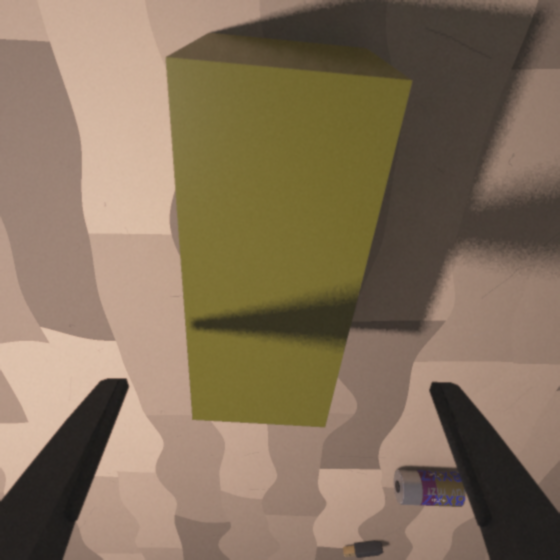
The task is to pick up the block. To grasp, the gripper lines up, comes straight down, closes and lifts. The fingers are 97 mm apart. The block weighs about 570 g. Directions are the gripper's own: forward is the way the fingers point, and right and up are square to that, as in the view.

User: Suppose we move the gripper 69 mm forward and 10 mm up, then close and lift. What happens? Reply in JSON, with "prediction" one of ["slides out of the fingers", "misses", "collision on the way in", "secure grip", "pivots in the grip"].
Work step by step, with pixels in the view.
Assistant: Open fingertips: (173, 245) and (389, 247)
Their height above the table: 27 mm
Way in: clear.
The fingers overlap it by 43 mm from their tips.
Width at the pads: 61 mm
Once gripped, the pads press on it head-on.
Weight: about 570 g
Center of mass: (272, 248), 4 mm horizontally from the middle of where it's gripped
The pads can hold that.
Answer: {"prediction": "secure grip"}

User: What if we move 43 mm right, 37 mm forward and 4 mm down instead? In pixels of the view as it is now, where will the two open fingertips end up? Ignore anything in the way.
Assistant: (267, 316) and (508, 319)

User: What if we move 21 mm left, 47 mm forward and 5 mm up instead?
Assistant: (111, 282) and (348, 285)
